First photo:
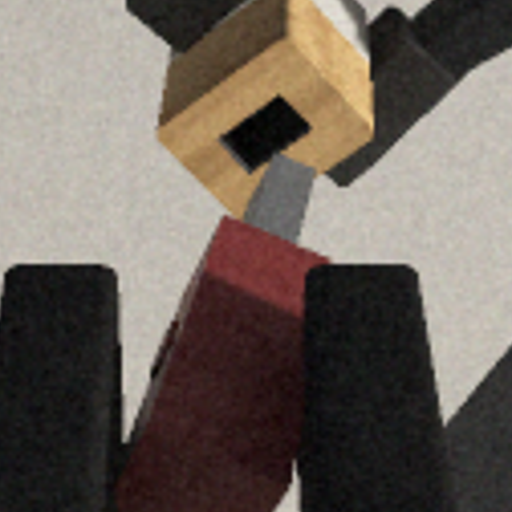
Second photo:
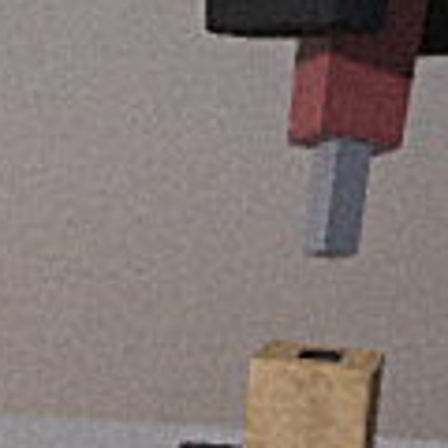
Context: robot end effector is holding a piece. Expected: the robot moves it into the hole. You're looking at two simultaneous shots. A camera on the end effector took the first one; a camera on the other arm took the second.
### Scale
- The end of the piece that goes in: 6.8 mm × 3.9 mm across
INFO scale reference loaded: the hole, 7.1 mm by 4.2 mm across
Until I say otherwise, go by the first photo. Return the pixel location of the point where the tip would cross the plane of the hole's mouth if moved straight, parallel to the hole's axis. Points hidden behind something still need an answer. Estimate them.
(283, 121)

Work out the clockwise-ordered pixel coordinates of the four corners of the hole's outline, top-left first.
(221, 140), (279, 98), (308, 128), (249, 170)

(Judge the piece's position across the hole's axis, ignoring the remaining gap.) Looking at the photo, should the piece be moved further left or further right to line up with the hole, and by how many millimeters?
Further left, 1.7 mm

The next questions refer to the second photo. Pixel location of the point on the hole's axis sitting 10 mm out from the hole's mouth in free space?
(330, 265)

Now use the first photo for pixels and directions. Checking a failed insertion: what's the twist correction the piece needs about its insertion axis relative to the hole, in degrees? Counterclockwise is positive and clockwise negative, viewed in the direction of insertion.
-28°

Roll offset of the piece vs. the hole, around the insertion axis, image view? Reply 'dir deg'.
ccw 28

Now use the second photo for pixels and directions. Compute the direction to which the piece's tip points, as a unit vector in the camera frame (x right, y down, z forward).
[-0.13, 0.99, -0.04]

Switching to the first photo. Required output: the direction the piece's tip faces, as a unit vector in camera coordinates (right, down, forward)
[0.21, -0.59, 0.78]

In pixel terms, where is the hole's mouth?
(264, 134)

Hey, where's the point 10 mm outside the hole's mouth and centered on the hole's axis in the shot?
(261, 192)

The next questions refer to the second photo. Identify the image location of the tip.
(328, 254)

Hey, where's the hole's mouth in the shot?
(321, 354)

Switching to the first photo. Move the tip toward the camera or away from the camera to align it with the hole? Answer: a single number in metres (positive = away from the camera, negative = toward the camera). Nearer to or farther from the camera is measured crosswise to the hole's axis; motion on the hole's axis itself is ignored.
0.0015

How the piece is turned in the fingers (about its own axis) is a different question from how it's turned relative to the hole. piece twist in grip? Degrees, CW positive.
+20°

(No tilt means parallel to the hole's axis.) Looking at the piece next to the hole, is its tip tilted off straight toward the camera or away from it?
Its tip is tilted off toward the camera.

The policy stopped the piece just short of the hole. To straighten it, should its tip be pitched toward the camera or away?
Its tip should be pitched away from the camera.

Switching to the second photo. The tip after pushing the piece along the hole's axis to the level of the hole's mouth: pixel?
(318, 357)

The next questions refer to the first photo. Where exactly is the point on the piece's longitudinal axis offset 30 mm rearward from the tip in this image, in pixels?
(209, 438)

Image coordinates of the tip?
(281, 186)

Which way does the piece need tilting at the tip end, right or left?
Left

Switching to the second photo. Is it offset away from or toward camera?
Toward

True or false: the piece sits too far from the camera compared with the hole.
False
